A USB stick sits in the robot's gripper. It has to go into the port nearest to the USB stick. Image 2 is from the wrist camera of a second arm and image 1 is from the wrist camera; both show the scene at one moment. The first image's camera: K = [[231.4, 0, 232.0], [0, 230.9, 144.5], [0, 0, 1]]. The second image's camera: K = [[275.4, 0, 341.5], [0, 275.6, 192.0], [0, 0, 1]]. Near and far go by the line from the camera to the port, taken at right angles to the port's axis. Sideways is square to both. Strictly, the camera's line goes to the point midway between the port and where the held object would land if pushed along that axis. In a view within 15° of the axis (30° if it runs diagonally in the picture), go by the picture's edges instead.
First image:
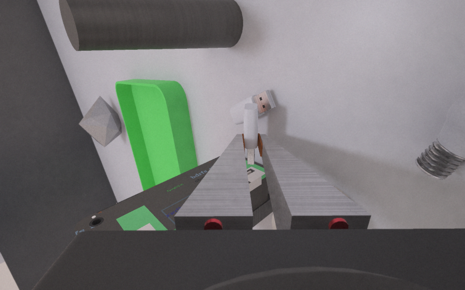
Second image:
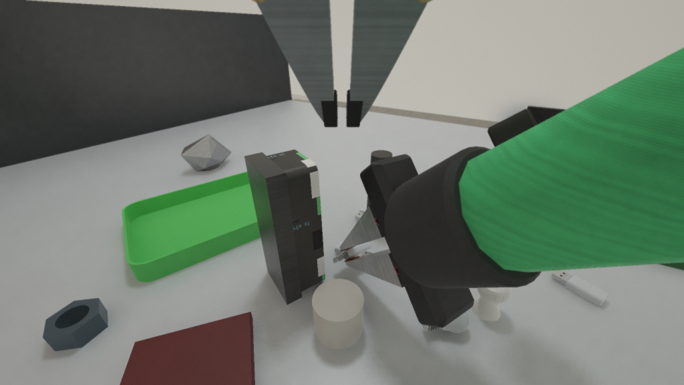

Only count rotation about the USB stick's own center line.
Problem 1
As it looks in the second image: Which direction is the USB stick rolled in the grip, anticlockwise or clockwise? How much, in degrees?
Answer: 6.8 degrees anticlockwise
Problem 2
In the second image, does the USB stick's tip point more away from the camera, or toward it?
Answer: toward
